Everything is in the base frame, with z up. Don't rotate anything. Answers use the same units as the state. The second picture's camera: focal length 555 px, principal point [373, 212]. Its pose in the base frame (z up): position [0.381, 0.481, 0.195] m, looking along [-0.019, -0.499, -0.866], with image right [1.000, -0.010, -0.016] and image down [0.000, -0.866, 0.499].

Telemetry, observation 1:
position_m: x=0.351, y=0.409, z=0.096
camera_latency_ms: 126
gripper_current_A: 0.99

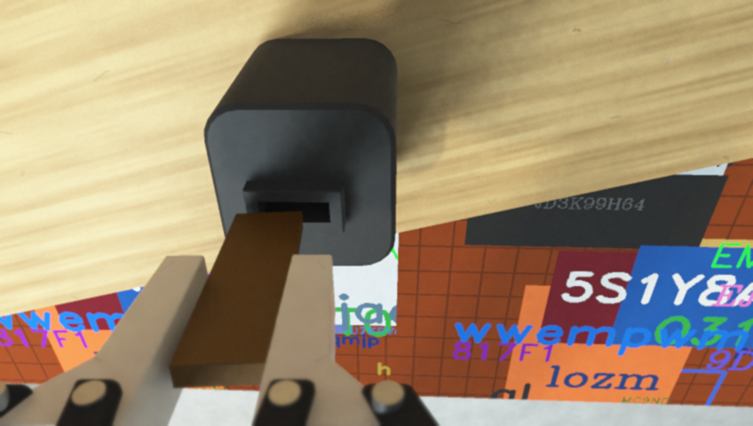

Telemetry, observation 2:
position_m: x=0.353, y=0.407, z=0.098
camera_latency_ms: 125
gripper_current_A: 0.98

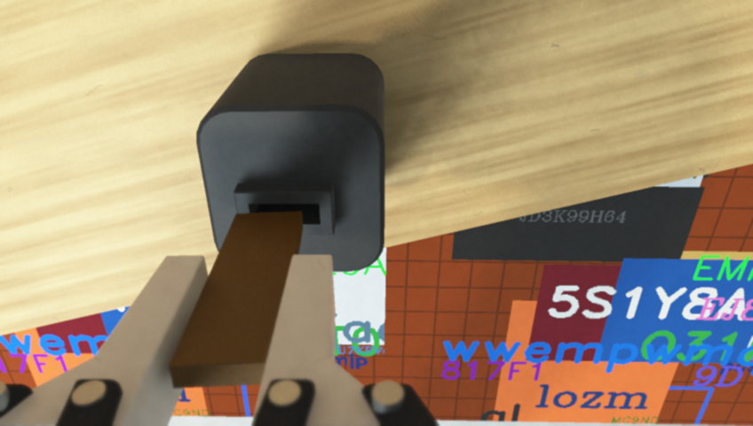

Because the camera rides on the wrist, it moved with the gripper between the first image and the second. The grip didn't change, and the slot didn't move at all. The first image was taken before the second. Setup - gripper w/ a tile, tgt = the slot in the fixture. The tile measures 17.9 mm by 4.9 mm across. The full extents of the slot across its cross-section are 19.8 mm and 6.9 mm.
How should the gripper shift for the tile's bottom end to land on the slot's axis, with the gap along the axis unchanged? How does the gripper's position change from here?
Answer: x=0.004, y=0.000, z=0.000
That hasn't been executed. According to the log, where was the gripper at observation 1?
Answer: x=0.351, y=0.409, z=0.096
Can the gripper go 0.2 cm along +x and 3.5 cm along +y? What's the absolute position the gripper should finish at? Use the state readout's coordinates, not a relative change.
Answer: x=0.355, y=0.442, z=0.098
